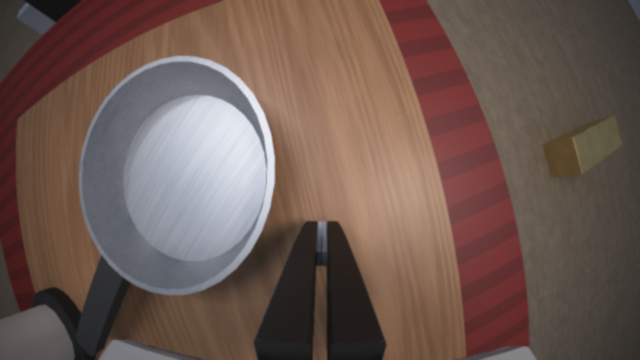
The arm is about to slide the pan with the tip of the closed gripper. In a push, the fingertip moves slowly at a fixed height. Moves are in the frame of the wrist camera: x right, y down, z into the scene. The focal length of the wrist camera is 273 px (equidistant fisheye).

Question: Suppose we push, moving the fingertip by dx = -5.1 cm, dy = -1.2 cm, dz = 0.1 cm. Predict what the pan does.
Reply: It slides along with almost no turn.

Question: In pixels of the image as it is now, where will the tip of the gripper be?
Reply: (237, 206)
